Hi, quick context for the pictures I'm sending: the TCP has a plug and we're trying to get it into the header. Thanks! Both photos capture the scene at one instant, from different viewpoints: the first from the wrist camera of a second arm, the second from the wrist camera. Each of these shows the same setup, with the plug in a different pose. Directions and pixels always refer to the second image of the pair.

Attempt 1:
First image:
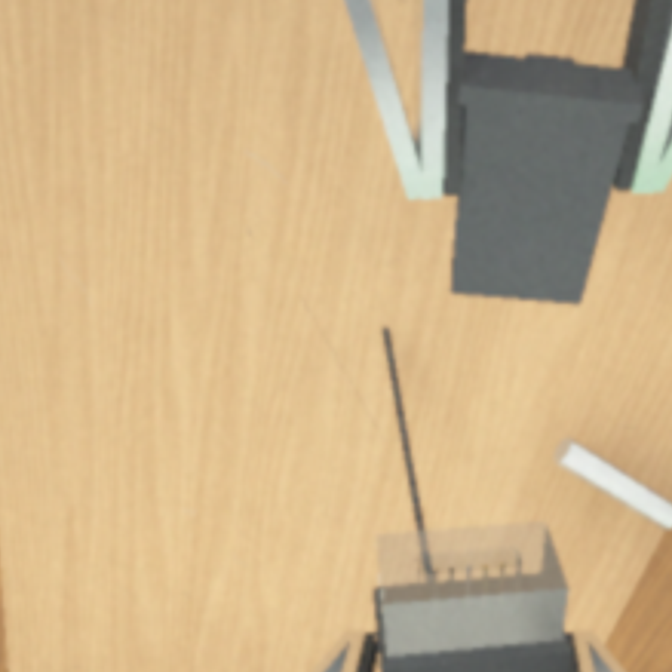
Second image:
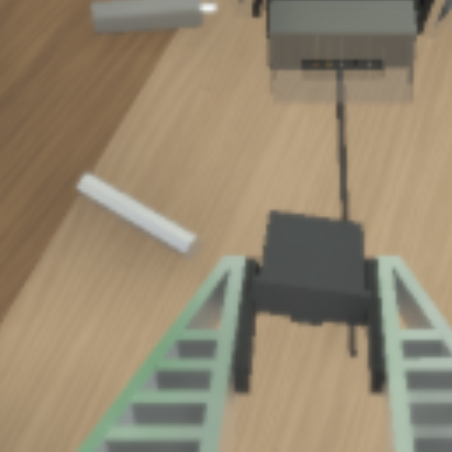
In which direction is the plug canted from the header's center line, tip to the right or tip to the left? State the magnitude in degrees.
right, 1°

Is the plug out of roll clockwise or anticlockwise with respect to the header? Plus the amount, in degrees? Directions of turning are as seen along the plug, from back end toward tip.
clockwise, 8°

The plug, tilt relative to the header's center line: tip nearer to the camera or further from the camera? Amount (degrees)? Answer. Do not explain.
further, 22°

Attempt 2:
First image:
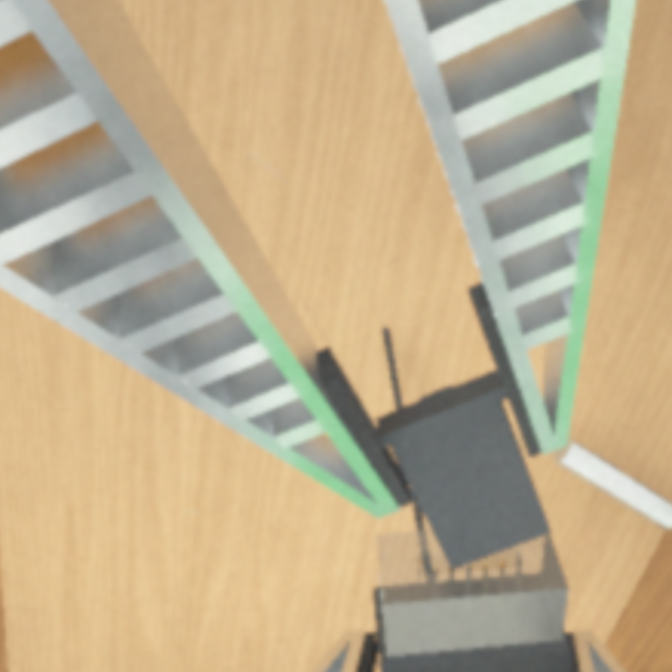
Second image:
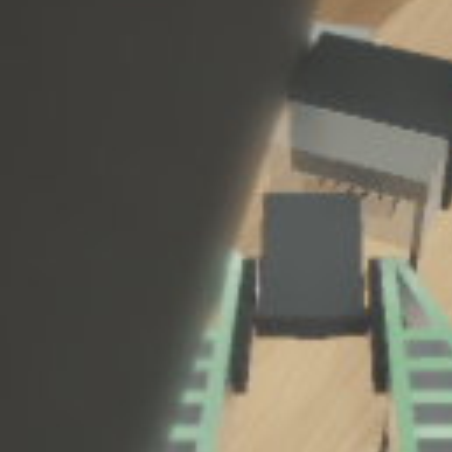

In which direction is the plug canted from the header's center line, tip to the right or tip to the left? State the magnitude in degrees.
left, 20°

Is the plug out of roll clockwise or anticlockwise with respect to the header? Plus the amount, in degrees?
0°

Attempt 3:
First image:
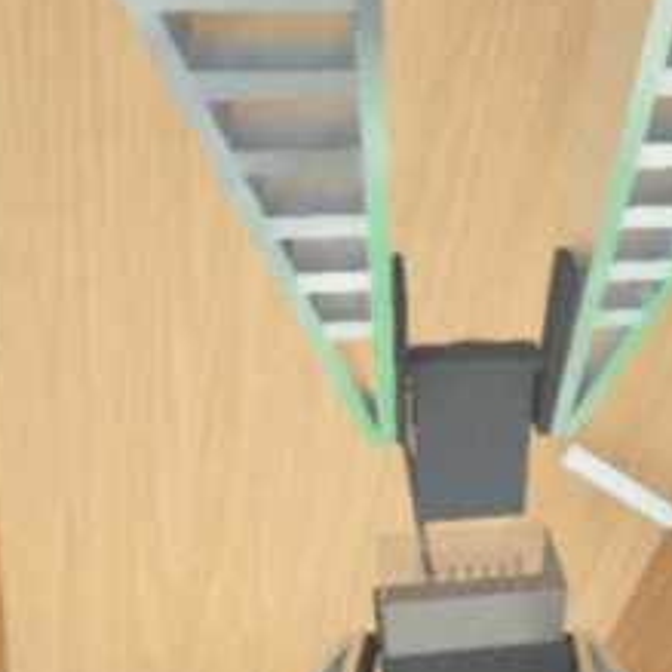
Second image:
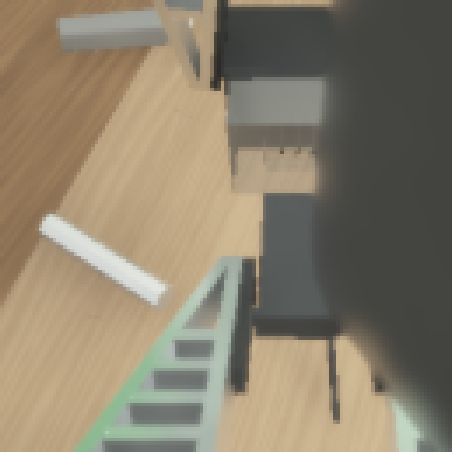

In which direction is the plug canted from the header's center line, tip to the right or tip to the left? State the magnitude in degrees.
0°

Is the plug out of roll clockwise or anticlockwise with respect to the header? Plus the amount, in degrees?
0°

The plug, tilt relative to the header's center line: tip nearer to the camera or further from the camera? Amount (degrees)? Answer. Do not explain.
0°
